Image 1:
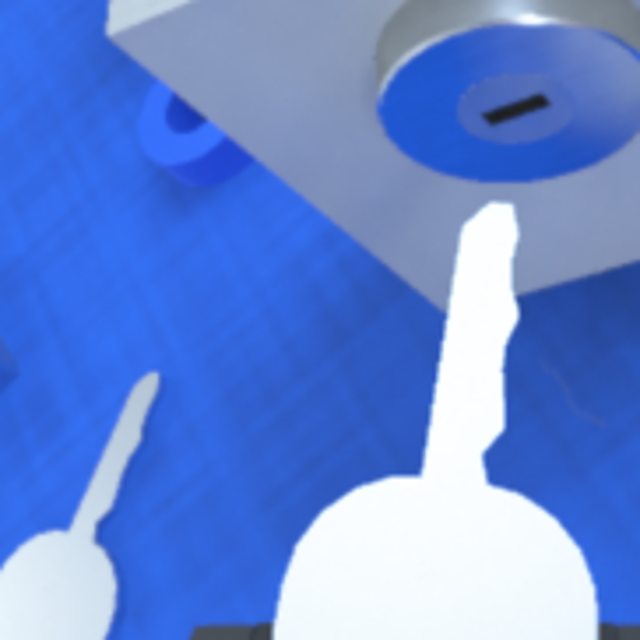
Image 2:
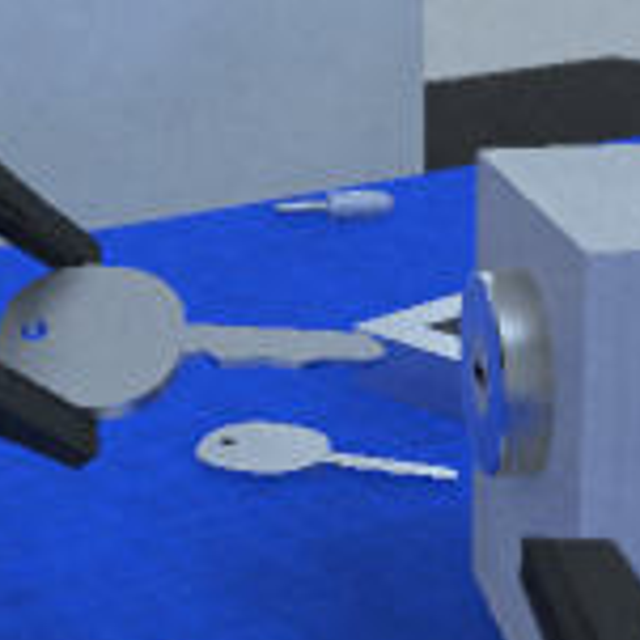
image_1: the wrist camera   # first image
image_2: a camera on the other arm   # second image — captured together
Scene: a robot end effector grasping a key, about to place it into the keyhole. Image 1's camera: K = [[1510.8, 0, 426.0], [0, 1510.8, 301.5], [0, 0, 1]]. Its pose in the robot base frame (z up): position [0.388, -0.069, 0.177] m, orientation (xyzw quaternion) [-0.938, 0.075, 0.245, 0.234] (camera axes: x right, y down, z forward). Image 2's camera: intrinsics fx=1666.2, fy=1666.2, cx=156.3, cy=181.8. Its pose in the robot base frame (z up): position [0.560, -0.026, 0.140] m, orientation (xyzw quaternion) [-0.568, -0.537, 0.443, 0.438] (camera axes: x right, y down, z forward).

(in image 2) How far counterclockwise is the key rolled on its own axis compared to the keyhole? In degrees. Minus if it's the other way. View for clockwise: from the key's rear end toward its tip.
-29.7

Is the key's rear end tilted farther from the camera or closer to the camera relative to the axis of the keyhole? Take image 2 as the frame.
Farther

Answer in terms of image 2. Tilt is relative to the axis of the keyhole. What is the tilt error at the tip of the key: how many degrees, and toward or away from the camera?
9.6° toward the camera

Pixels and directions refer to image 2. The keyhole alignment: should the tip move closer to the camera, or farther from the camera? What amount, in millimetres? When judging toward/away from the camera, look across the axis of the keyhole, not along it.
0.1 mm closer

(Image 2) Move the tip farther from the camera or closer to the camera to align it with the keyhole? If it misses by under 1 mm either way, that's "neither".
neither

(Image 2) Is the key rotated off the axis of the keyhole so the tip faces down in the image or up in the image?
Down

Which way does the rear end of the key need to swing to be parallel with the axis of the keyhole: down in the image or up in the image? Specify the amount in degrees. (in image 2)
5.4° down

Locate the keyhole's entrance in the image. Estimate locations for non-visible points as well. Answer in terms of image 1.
(516,109)

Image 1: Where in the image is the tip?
(500,209)

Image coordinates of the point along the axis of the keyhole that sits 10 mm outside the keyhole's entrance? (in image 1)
(521,189)

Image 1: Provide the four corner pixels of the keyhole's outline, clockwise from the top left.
(479,113), (541,91), (552,105), (491,126)

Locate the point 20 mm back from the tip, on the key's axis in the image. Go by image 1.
(472,395)

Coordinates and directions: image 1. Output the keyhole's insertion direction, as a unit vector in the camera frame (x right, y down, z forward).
[-0.03, -0.88, 0.48]

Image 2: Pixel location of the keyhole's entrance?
(479,373)

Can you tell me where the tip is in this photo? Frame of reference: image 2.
(383,355)

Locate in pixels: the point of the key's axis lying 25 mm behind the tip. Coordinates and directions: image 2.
(210,346)

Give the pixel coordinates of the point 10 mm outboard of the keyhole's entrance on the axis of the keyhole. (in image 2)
(409,375)

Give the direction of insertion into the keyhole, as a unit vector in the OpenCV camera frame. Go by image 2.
[1.00, -0.04, 0.02]

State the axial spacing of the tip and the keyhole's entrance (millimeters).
13.6

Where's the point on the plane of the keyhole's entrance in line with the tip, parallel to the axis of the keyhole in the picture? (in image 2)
(478,351)

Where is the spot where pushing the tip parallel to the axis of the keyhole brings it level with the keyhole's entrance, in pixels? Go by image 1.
(494,98)

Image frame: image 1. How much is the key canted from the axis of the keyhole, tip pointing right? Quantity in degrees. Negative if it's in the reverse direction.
10.6

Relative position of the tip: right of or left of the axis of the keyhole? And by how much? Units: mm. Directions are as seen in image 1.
2.2 mm left
